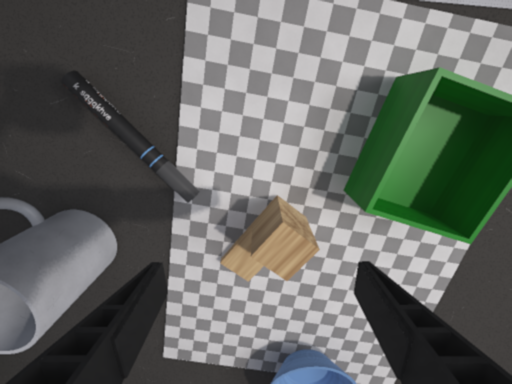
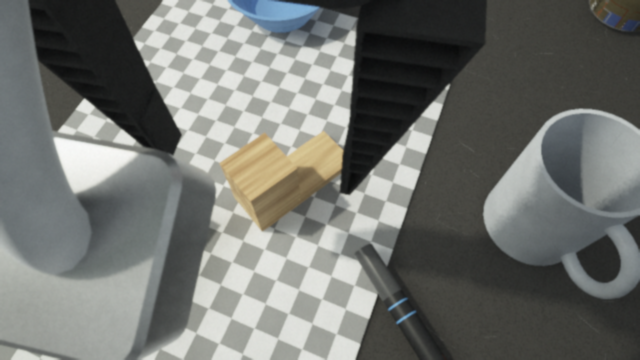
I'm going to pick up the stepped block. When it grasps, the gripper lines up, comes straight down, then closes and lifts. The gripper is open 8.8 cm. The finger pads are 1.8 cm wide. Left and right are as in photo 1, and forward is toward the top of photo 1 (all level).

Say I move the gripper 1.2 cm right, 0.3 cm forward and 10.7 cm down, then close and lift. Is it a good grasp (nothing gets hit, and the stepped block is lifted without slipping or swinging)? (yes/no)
no
